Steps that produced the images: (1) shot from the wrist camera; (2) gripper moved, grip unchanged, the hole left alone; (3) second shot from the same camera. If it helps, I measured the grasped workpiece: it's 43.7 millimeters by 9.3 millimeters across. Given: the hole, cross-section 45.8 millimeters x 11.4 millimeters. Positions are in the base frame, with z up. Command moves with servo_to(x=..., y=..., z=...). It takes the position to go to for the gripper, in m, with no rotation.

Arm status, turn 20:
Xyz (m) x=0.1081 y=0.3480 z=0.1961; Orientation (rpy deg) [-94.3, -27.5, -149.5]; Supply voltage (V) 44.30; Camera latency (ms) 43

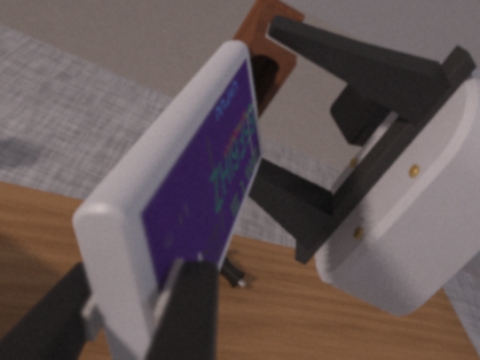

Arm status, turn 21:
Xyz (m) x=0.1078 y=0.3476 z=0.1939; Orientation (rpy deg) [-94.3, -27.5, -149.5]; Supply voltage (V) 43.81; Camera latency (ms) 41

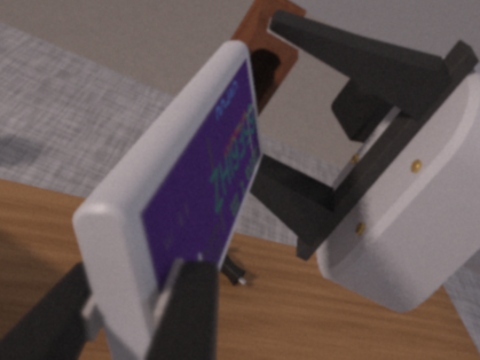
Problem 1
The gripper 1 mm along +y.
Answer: servo_to(x=0.1078, y=0.3486, z=0.1939)

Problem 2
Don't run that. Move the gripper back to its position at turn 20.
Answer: servo_to(x=0.1081, y=0.3480, z=0.1961)

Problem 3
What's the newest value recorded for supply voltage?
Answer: 43.81 V
